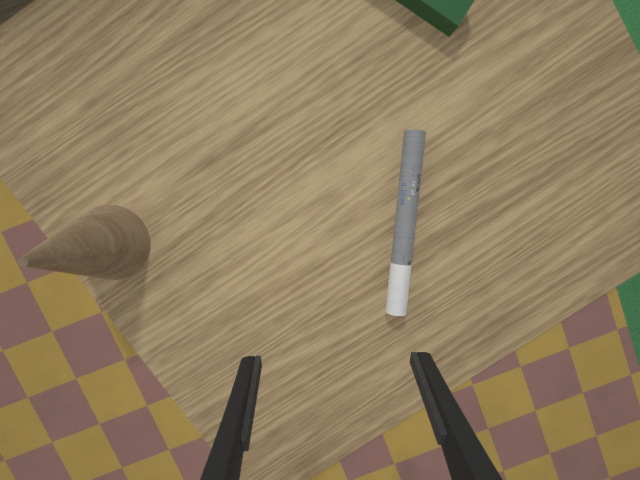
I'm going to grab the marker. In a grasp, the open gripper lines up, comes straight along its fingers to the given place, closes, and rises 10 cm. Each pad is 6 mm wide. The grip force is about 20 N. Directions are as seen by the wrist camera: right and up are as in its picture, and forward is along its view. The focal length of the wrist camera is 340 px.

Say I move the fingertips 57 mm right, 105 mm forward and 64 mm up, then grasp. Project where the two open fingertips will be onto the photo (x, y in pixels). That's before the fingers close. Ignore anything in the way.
[361, 226] and [448, 224]

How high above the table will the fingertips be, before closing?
15 mm

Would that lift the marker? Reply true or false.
false
